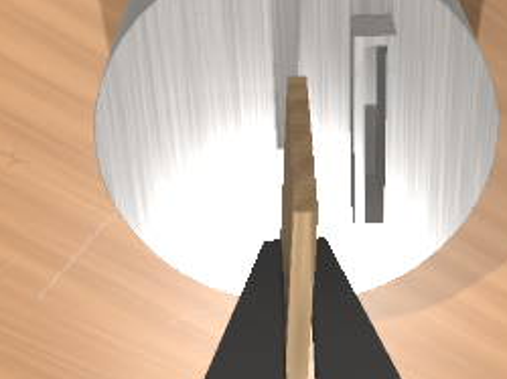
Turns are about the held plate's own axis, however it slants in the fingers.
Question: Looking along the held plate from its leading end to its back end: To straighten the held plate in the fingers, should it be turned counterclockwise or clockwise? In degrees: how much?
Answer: 5° clockwise

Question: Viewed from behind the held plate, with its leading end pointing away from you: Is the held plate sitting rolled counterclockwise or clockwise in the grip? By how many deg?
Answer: 5° clockwise

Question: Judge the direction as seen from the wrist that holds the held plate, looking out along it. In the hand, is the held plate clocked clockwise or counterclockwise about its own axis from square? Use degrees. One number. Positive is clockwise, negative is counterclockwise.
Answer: 5
